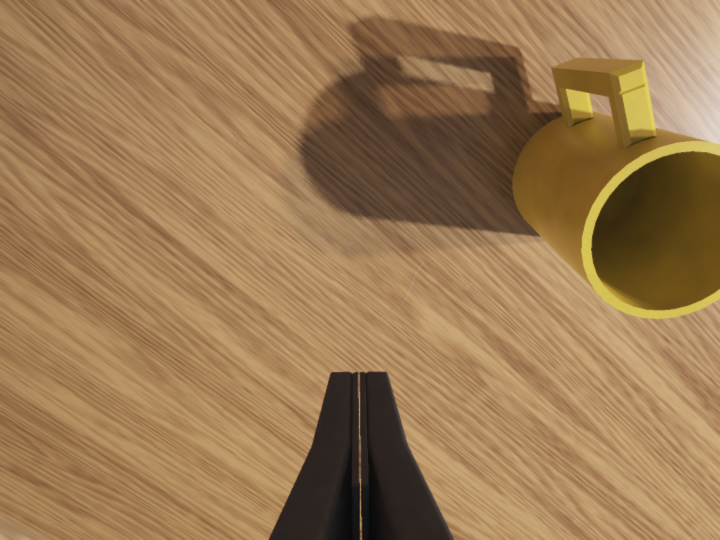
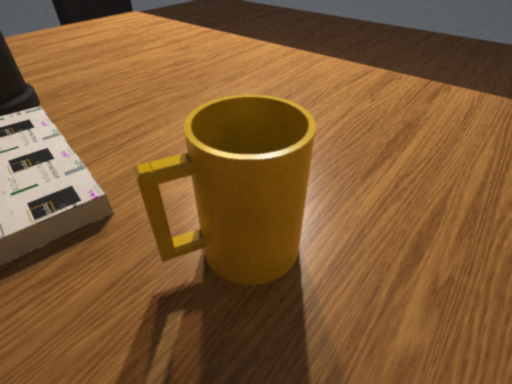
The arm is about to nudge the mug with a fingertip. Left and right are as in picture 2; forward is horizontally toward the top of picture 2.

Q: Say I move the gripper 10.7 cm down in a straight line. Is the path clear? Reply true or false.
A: true
